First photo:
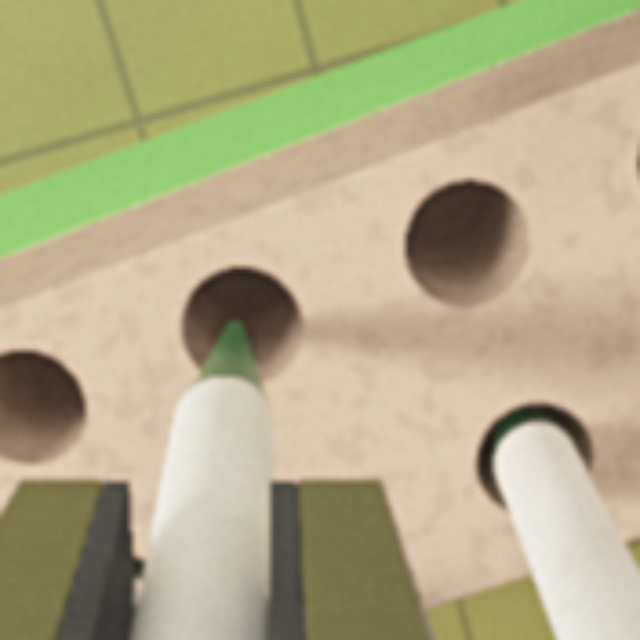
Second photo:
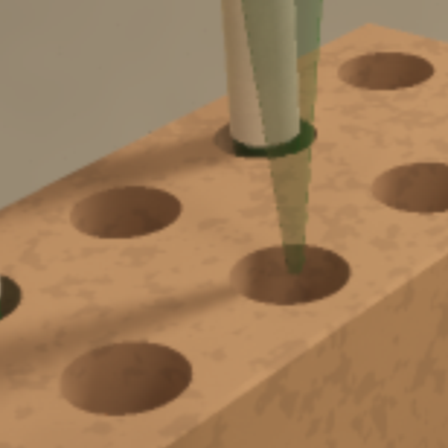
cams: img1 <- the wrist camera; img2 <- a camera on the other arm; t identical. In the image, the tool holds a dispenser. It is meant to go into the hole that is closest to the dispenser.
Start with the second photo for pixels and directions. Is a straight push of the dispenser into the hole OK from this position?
Yes. It's lined up and straight, so push it straight in.
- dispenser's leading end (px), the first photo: (235, 328)
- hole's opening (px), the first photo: (241, 327)
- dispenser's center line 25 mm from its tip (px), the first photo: (229, 378)
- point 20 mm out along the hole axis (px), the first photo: (238, 366)
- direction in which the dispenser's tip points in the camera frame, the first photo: [0.00, -0.45, 0.89]
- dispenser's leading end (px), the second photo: (295, 270)
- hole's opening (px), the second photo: (289, 273)
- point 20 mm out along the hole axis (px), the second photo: (283, 145)
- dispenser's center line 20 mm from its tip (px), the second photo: (288, 142)
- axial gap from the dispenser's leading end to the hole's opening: 0 mm
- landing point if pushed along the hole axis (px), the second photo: (295, 271)
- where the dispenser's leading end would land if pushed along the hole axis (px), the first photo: (235, 328)
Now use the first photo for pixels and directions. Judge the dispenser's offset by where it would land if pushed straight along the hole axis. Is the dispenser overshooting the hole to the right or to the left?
left
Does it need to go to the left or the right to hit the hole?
right
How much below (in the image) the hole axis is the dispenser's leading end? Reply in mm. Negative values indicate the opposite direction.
0
